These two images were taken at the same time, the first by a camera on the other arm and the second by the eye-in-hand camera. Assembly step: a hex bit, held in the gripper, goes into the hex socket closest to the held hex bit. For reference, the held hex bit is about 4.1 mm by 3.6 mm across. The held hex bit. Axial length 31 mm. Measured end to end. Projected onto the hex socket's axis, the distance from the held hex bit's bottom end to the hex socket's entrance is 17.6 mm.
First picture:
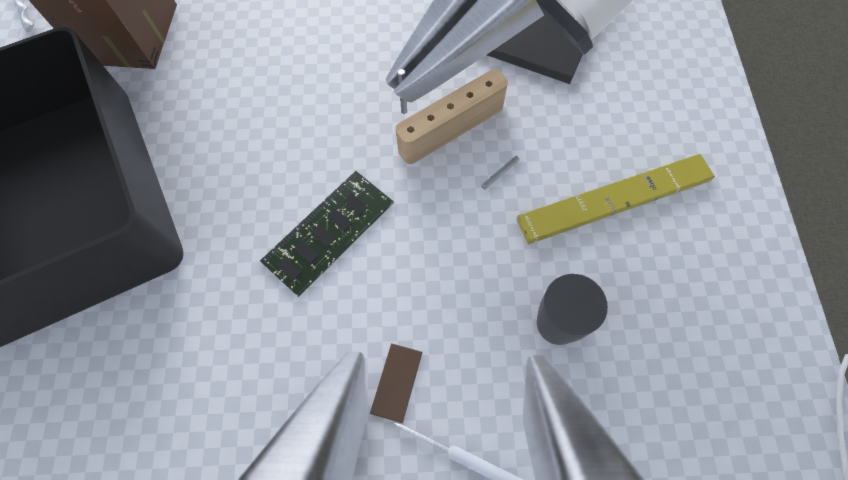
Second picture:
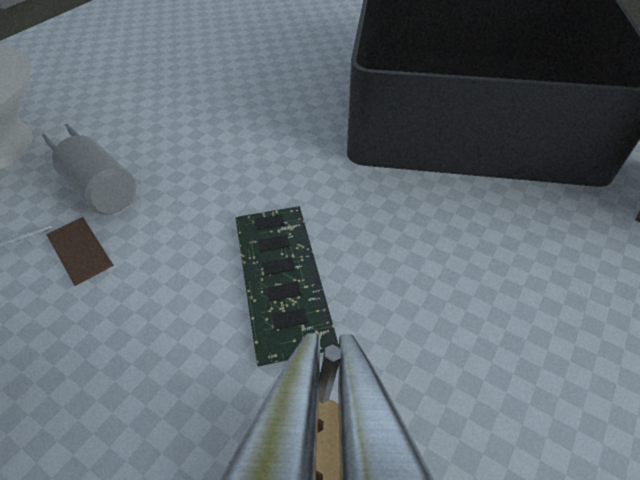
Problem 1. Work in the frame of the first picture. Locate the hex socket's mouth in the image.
(410, 129)
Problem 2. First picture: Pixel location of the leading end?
(404, 111)
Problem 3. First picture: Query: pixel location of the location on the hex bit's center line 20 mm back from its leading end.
(402, 86)
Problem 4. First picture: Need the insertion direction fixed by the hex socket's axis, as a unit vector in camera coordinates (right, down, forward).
[0.00, 0.38, 0.93]
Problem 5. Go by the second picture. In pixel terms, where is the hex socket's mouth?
(316, 425)
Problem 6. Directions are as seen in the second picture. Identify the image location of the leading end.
(322, 396)
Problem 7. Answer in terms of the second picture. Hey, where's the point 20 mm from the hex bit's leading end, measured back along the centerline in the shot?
(328, 370)
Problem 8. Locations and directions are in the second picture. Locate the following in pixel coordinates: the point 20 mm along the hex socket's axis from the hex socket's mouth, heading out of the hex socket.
(315, 401)
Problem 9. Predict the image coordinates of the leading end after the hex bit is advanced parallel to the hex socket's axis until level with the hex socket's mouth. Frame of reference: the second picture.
(322, 417)
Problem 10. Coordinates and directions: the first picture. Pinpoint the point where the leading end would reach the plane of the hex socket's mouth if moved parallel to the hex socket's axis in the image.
(405, 129)
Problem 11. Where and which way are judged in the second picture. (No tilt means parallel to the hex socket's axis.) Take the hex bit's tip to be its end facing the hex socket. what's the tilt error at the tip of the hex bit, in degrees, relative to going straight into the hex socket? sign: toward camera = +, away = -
-3.6°
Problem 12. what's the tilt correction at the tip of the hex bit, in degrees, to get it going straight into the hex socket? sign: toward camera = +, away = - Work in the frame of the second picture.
+3.6°
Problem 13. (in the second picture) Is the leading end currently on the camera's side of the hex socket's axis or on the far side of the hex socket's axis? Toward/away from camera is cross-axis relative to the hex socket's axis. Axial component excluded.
Far side
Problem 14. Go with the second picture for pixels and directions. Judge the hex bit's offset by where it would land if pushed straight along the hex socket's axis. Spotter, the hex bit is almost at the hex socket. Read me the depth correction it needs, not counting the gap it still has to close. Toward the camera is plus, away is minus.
+2.2 mm
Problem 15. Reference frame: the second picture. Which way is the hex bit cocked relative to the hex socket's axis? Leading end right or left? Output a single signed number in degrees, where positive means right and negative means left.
-4.5
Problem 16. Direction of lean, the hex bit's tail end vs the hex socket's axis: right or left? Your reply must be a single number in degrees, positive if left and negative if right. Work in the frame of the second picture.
-4.5
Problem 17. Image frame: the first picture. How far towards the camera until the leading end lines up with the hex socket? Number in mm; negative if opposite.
0.5
